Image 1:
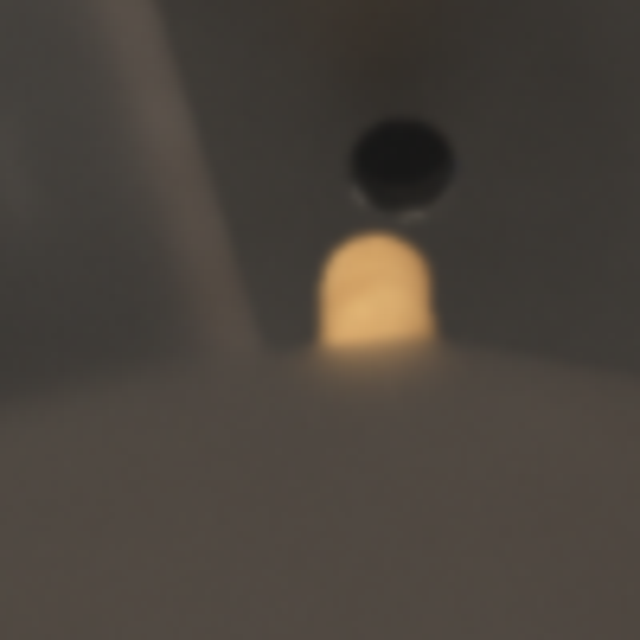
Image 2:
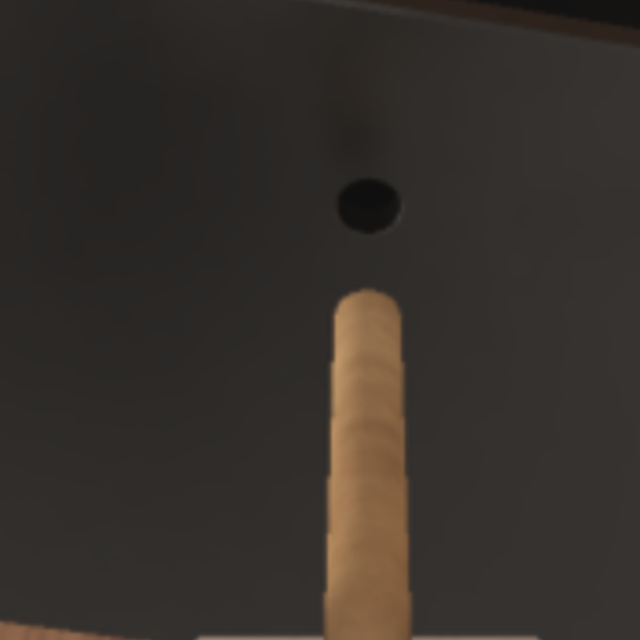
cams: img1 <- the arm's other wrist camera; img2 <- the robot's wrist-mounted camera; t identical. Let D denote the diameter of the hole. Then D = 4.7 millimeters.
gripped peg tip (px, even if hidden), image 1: [376, 281]
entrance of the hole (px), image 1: [402, 168]
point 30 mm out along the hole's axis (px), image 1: [419, 487]
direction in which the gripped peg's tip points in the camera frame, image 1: [0.00, -0.21, 0.98]
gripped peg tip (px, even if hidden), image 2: [367, 314]
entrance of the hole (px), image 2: [368, 207]
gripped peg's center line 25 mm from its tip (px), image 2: [367, 592]
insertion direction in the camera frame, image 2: [0.00, -0.37, 0.93]
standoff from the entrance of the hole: 11.5 mm
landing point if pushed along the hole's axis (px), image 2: [367, 223]
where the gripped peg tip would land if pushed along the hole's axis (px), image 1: [373, 175]
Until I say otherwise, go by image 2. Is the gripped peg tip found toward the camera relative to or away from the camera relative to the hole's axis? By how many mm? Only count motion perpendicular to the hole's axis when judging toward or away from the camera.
away, 1.4 mm
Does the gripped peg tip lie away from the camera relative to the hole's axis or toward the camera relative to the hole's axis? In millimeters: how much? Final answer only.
away, 1.4 mm
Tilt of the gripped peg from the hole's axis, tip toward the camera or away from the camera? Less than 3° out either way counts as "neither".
neither
